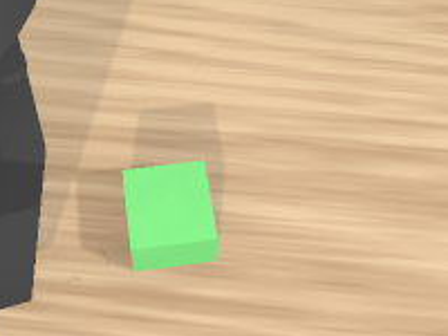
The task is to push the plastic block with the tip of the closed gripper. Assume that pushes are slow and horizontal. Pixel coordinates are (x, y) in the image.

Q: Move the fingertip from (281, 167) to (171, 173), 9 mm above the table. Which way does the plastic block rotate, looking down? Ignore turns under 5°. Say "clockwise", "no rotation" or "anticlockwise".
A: anticlockwise
